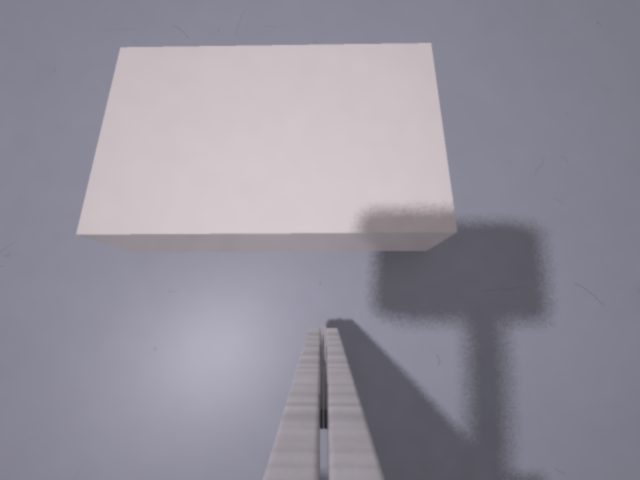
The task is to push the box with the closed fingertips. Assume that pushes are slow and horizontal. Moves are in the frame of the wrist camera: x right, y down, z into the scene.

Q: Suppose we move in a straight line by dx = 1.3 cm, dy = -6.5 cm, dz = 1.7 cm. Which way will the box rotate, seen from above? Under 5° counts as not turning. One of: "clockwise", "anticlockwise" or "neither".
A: anticlockwise

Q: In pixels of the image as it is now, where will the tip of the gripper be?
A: (351, 178)

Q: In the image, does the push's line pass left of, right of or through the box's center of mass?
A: Right of it
